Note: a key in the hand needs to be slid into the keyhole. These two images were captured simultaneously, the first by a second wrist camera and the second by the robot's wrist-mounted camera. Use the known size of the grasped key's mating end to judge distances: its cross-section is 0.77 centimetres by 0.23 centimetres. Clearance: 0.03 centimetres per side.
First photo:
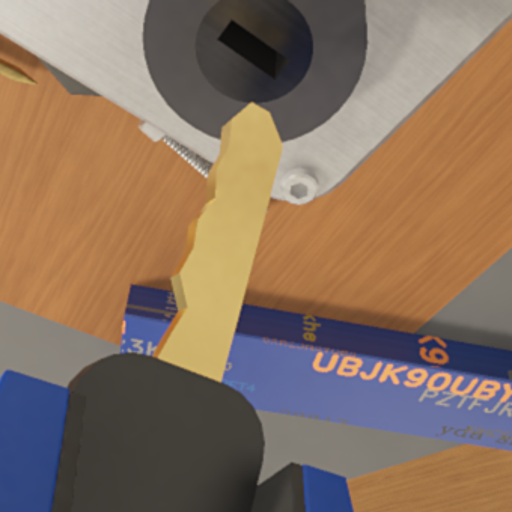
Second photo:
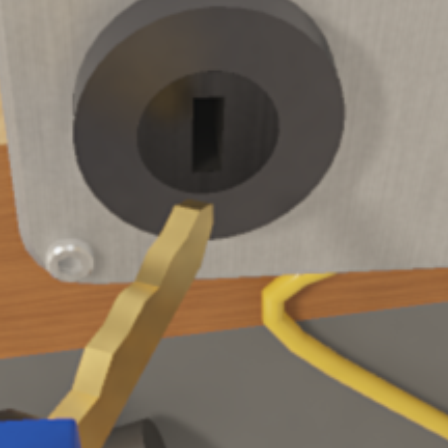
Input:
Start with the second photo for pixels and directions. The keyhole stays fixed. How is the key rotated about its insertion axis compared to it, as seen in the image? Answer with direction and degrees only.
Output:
counterclockwise 2 degrees
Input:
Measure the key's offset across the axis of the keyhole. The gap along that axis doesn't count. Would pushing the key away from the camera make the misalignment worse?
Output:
Yes
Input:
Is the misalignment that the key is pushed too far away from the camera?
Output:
Yes
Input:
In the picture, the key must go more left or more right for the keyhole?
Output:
More right
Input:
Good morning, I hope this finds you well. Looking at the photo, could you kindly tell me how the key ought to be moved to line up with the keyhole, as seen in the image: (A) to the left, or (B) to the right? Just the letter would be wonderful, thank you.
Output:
B
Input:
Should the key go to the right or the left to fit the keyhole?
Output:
It should go to the right.
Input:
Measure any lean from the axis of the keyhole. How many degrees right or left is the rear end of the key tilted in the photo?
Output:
26° left.
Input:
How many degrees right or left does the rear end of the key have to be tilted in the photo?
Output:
26° right.
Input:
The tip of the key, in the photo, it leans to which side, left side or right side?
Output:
right
